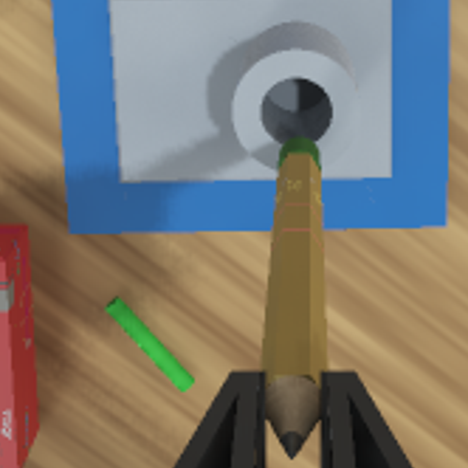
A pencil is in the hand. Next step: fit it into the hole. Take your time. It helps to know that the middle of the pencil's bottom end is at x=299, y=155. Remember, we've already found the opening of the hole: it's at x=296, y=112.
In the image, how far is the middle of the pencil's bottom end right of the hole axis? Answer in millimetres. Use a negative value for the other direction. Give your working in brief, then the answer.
Leading end at x=299, y=155, hole at x=296, y=112
Gap along the axis ≈ 4.1 mm
Pushed straight in, it lands at x=299, y=150
Its miss has a component of 3.2 px right
Scale that way ≈ 4.37 px/mm
Offset = 3.2 / 4.37 = 0.7 mm
Final answer: 0.7

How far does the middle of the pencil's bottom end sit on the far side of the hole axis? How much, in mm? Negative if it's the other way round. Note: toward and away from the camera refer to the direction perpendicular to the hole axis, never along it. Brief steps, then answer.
Leading end at x=299, y=155, hole at x=296, y=112
Gap along the axis ≈ 4.1 mm
Pushed straight in, it lands at x=299, y=150
Its miss has a component of 37.7 px away from the camera
Scale that way ≈ 4.21 px/mm
Offset = 37.7 / 4.21 = 9.0 mm
Final answer: 9.0

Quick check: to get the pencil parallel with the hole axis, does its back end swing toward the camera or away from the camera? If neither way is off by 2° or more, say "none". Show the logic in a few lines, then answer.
If it were straight, the pencil would be seen about 17° from end-on
It's seen about 16° from end-on
Its back end leans 17 - 16 = 1° toward the camera, so its leading end points away from the camera
Final answer: none
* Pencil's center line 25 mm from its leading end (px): x=298, y=188
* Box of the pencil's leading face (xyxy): [283, 140, 315, 171]
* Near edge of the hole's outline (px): x=296, y=77
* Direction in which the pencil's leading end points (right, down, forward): [0.01, -0.25, 0.97]
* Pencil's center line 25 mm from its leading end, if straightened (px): x=299, y=191
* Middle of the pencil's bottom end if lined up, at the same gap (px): x=296, y=117
